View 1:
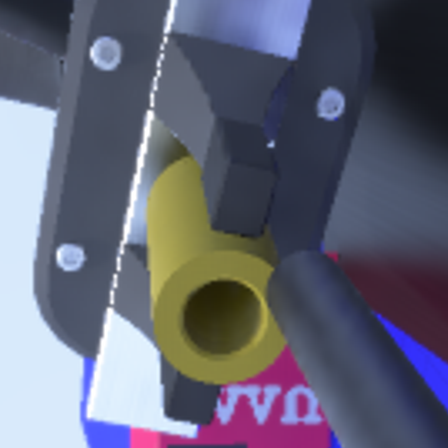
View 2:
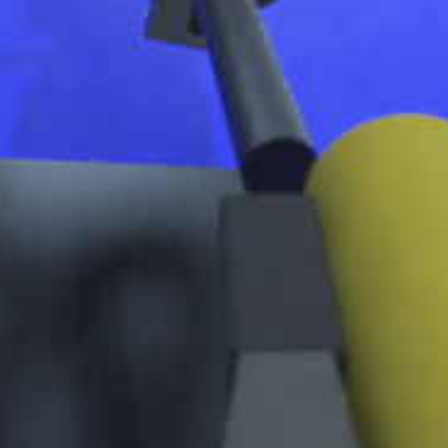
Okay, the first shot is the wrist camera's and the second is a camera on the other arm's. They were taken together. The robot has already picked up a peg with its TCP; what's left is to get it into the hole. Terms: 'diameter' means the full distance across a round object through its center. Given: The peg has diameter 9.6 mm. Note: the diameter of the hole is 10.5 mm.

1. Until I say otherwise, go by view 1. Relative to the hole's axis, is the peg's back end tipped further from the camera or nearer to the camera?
Nearer

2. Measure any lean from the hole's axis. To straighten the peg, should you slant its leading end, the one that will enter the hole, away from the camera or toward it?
toward

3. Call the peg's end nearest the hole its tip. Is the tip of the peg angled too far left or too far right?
Too far left

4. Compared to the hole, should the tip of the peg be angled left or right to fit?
Right.

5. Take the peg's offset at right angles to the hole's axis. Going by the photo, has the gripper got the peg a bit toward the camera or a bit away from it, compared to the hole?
A bit toward the camera, 5.7 mm.

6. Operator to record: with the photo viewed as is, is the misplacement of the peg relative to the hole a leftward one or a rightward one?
Rightward

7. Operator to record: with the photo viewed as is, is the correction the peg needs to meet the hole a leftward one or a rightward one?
Leftward
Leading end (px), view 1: (305, 290)
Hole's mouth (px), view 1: (223, 319)
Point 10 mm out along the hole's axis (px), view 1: (229, 351)
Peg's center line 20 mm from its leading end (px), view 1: (343, 350)
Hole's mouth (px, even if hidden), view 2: (394, 188)
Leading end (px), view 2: (279, 171)
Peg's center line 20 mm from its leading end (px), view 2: (253, 91)
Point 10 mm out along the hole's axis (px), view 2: (376, 134)
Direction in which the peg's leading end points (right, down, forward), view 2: [0.08, 0.61, -0.79]
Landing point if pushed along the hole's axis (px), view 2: (290, 235)
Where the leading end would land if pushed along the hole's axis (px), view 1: (293, 255)

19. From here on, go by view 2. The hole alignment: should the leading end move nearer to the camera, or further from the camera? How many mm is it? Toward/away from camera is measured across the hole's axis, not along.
3.1 mm nearer

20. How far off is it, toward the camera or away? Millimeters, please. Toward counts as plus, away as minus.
-3.1 mm
